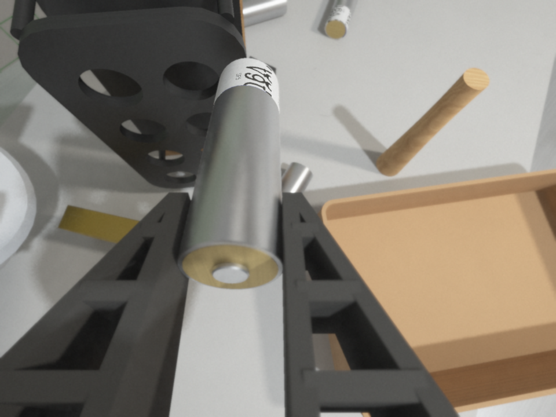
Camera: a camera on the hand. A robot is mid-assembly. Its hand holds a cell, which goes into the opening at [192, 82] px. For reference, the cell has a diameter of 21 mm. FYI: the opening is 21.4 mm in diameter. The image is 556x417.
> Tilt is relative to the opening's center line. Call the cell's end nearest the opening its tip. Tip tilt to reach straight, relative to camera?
22.4° toward the camera.

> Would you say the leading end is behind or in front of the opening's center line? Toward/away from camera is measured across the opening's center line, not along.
In front

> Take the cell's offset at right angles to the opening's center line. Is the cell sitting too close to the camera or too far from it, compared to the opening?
Too close

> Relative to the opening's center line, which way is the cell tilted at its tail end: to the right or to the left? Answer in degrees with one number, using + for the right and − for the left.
-9.3
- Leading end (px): (249, 88)
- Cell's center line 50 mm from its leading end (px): (238, 194)
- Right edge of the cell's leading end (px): (278, 89)
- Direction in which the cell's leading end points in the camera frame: [0.00, -0.78, 0.63]
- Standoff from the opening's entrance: 0.0105 m
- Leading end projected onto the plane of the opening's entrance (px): (246, 63)
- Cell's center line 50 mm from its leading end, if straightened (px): (266, 225)
